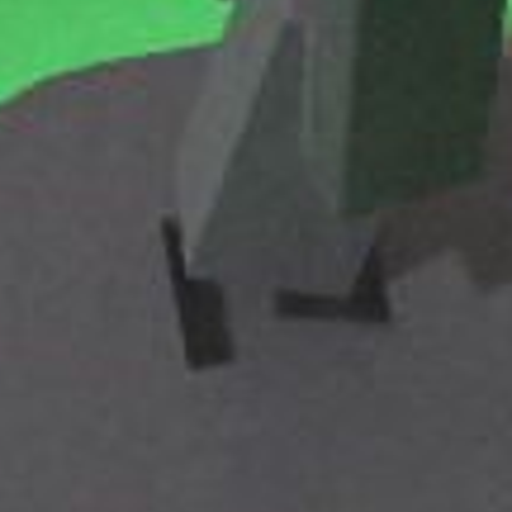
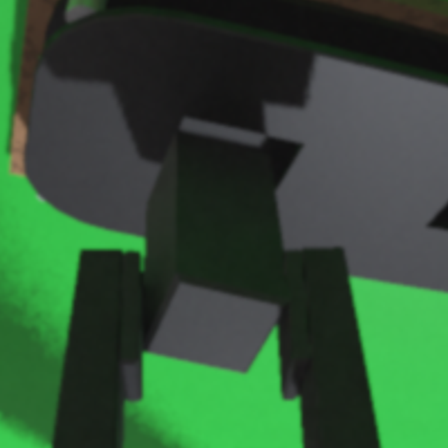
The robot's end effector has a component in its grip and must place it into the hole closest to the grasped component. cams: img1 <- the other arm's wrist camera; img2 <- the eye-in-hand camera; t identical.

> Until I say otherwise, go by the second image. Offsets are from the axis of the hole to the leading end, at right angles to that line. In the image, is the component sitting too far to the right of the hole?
No

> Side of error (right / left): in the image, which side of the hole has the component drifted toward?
Left

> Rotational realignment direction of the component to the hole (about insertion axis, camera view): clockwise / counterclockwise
counterclockwise

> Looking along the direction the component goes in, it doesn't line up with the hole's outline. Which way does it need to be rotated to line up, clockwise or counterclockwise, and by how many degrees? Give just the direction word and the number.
counterclockwise 5

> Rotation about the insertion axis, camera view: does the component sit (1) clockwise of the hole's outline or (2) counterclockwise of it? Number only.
1

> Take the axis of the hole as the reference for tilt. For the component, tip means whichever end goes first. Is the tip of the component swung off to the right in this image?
No.

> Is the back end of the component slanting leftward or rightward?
It slants rightward.

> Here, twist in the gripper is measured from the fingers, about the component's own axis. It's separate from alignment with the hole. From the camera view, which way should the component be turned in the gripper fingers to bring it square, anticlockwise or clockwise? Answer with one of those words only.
anticlockwise

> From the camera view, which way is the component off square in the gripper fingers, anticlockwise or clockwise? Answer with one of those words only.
clockwise

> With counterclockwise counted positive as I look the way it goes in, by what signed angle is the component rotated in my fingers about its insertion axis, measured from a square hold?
-19°

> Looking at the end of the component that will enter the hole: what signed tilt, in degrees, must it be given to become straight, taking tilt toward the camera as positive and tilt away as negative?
20°

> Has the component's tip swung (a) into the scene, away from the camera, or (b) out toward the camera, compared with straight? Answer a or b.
a

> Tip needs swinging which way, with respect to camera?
Toward the camera.
